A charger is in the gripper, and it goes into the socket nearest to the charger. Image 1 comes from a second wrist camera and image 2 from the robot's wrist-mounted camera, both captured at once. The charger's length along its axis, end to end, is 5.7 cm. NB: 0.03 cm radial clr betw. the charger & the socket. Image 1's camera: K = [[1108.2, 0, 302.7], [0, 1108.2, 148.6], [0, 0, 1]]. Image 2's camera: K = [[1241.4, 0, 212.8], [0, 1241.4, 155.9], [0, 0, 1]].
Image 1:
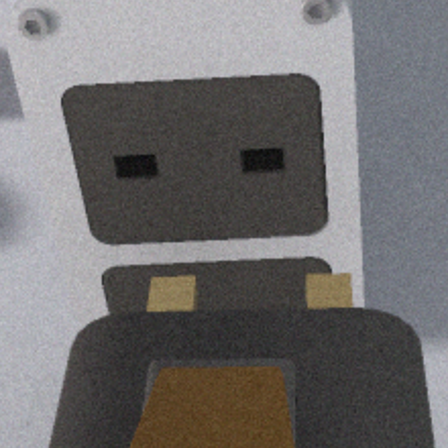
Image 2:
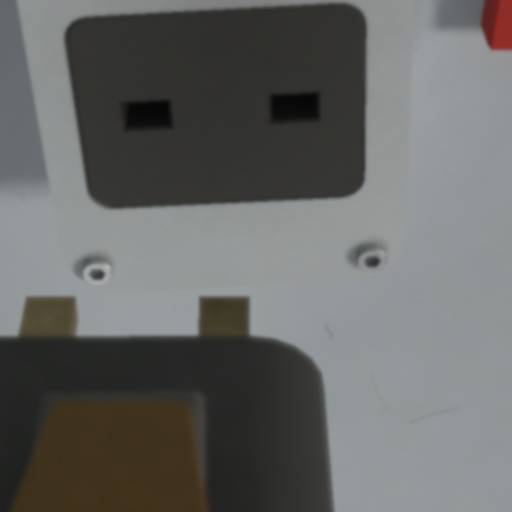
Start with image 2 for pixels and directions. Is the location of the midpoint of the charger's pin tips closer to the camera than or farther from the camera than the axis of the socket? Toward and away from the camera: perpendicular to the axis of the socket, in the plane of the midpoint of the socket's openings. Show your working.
Image 2: tip at x=138, y=305, socket at x=220, y=111
Image 1: tip at x=251, y=283, socket at x=199, y=164
Let g be the gap along the axis, d the offset away from image 2's camera, and s the offset to the right in image 2
s ≈ -10.3 mm
In image 2 it looks 24.7 mm out along the axis: 0.56 g + 0.83 d + 0.04 s = 24.7
In image 1 it looks 16.0 mm out along the axis: 0.6 g - 0.79 d + 0.09 s = 16.0
Solving: g = 36.0 mm, d = 5.9 mm
Answer: farther

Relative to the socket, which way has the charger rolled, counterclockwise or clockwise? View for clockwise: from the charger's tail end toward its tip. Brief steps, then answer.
Across its tip, its midline runs from x=28, y=305 to x=249, y=305
Matched to the socket, that would run from x=29, y=309 to x=249, y=301
So it's rolled about 3° clockwise
Answer: clockwise
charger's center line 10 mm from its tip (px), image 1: x=249, y=333
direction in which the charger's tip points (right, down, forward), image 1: [-0.01, -0.58, 0.81]
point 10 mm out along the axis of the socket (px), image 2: x=220, y=150
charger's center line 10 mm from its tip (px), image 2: x=133, y=361
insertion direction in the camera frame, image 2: [0.00, -0.59, 0.81]
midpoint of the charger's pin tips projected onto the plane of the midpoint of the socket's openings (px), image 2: x=150, y=142
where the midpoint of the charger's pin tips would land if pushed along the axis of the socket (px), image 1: x=260, y=137
